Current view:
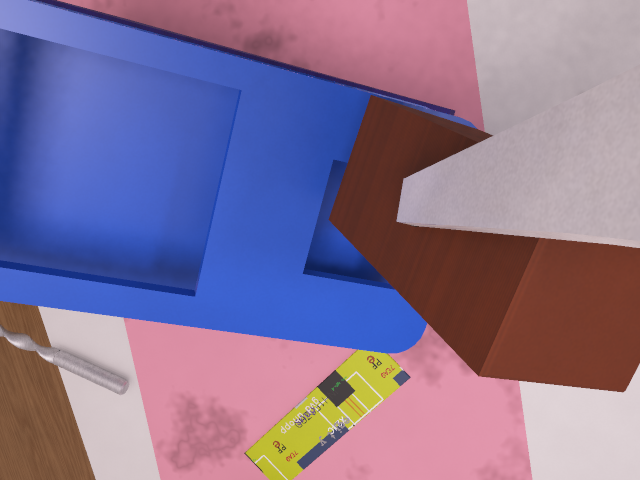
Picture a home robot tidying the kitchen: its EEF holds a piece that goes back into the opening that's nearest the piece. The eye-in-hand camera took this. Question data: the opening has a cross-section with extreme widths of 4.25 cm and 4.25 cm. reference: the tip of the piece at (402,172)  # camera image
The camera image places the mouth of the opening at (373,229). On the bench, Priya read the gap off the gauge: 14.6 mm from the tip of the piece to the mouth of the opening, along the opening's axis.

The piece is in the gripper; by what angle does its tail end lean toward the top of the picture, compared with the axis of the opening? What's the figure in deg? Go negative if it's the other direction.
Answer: -4
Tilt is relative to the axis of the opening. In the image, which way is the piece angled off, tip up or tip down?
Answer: Tip up
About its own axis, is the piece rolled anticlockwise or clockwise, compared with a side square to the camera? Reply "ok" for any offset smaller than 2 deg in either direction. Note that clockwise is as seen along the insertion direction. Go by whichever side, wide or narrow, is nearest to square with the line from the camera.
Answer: Anticlockwise
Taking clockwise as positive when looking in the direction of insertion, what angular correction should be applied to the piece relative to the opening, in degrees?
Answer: -3°
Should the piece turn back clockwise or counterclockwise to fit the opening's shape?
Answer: counterclockwise
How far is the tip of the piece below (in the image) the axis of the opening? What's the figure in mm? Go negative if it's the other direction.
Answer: -23.6
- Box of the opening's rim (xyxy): [302, 159, 443, 292]
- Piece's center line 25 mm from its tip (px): (439,196)
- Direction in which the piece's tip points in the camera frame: [-0.34, -0.37, 0.87]
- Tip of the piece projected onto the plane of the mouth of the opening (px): (388,163)
